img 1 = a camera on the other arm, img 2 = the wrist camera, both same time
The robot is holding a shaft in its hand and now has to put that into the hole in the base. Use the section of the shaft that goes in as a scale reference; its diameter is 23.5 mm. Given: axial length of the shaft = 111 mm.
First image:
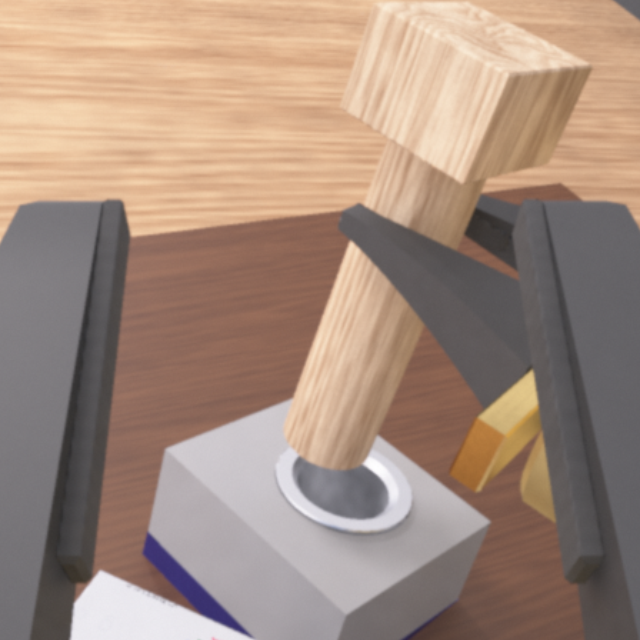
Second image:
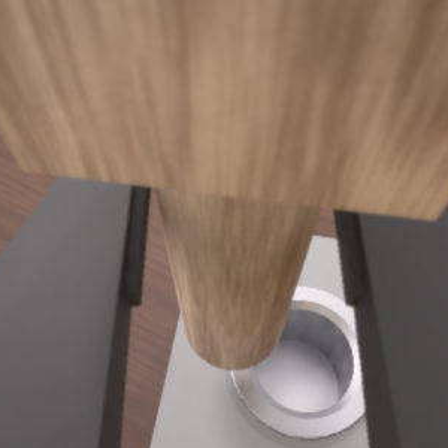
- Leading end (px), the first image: (326, 438)
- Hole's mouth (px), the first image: (345, 481)
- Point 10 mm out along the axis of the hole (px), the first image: (354, 454)
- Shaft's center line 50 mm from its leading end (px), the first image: (388, 280)
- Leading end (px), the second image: (233, 317)
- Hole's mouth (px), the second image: (304, 355)
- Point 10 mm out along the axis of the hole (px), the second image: (309, 343)
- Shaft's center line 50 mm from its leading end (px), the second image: (237, 221)
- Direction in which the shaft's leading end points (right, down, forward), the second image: [0.00, 0.55, 0.84]
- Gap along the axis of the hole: 25.1 mm
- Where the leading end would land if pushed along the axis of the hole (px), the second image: (231, 352)
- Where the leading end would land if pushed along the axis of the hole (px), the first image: (304, 509)

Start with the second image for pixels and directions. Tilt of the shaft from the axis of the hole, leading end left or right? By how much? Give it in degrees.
Left, 0.8°

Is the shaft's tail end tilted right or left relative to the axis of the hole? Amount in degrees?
Right, 0.8°

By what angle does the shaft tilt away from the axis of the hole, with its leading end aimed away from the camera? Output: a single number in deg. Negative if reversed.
3.8

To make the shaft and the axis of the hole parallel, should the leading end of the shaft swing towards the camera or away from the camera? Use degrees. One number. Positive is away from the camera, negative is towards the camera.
-3.8
